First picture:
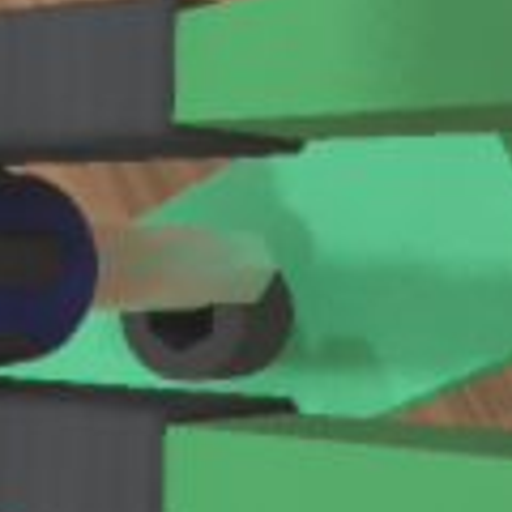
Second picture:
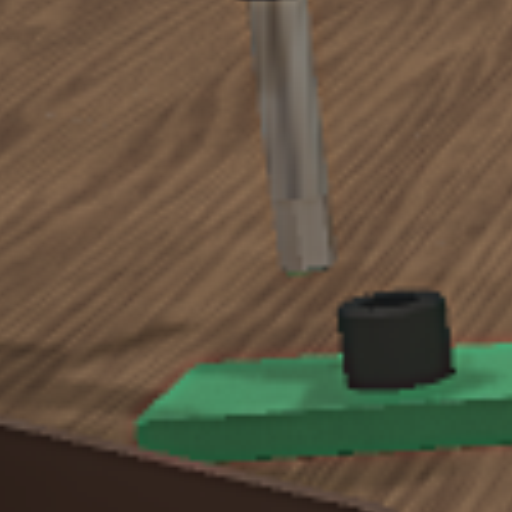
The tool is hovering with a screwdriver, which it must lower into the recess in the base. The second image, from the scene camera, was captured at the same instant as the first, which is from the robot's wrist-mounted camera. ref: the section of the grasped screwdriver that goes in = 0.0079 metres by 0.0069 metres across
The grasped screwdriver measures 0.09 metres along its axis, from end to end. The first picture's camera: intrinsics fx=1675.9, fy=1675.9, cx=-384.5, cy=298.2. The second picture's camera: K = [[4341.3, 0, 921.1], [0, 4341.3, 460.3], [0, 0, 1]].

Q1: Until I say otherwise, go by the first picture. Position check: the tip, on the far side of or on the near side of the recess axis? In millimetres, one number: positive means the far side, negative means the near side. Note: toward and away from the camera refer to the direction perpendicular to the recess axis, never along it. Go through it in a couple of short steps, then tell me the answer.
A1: The first picture: tip at (240, 266), recess at (180, 312)
The second picture: tip at (309, 268), recess at (390, 301)
Let g be the gap along the axis, d the offset away from the first picture's camera, and s the offset downward in the first picture
s ≈ -4.8 mm
In the first picture it looks -5.8 mm out along the axis: 0.48 g + 0.88 d + 0.02 s = -5.8
In the second picture it looks 5.6 mm out along the axis: 0.98 g - 0.14 d + 0.15 s = 5.6
Solving: g = 5.1 mm, d = -9.3 mm
Answer: -9.3

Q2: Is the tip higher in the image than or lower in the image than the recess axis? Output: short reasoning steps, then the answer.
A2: Tip at (240, 266), recess at (180, 312)
Gap along the axis ≈ 5.2 mm
Pushed straight in, it lands at (265, 267)
Its miss has a component of 46.4 px toward the top of the picture
Scale that way ≈ 9.66 px/mm
Offset = 46.4 / 9.66 = 4.8 mm
Answer: higher
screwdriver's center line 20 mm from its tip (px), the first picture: (136, 267)
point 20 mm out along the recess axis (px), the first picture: (76, 313)
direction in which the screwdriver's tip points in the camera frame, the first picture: [0.73, -0.02, 0.68]
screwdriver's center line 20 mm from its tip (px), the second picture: (291, 120)
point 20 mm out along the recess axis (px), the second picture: (372, 154)
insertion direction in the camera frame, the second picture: [0.09, 0.96, 0.25]
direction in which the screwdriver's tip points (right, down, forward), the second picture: [0.09, 0.97, 0.24]
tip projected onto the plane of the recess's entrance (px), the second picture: (314, 306)

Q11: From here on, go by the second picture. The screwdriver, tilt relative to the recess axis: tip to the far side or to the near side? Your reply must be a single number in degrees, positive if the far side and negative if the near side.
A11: -1

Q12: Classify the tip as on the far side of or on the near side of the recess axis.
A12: far side

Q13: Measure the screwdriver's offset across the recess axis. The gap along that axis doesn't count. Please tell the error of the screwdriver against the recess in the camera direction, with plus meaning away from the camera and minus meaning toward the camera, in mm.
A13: +2.6 mm

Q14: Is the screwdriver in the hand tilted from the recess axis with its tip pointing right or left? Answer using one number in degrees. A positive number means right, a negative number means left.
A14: 0
